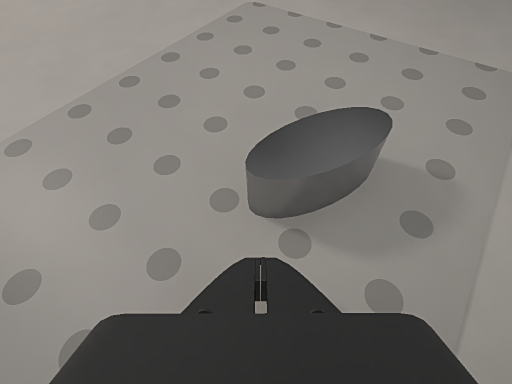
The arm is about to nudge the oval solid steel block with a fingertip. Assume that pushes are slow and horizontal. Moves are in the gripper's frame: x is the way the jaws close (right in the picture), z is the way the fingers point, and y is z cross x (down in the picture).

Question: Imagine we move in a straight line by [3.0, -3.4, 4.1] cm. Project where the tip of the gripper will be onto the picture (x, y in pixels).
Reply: [307, 183]

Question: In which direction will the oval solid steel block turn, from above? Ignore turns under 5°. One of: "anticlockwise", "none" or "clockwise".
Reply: clockwise
